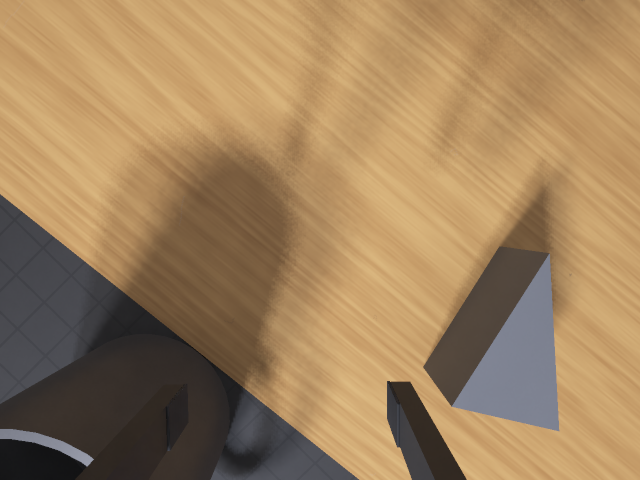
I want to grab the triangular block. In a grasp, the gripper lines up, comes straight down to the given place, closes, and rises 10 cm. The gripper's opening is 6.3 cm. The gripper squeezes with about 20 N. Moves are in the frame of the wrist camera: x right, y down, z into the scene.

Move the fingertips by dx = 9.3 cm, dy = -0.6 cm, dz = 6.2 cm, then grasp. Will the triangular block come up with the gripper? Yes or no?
Yes
